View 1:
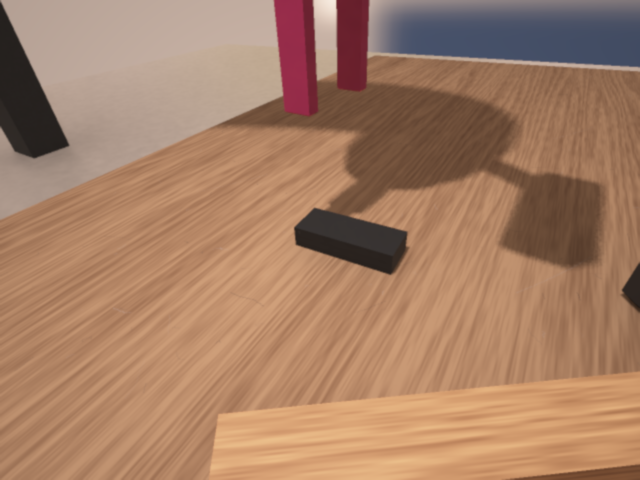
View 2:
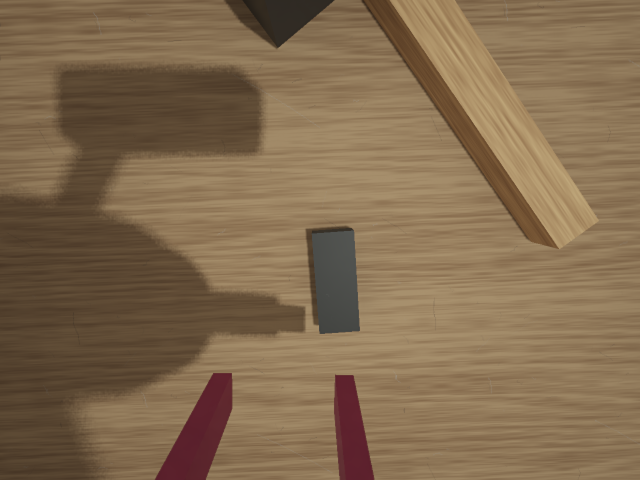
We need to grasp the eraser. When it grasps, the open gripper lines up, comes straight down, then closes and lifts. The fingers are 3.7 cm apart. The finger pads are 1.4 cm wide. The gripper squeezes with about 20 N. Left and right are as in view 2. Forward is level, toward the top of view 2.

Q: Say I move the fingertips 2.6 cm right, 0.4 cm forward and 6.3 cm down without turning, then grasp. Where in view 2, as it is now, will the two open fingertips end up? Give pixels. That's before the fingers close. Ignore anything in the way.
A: (308, 315) and (376, 316)

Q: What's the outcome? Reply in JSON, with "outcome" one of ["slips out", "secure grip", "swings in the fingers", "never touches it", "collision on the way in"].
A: {"outcome": "secure grip"}

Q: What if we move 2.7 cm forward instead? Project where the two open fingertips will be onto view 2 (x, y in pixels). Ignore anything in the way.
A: (229, 318) and (334, 320)
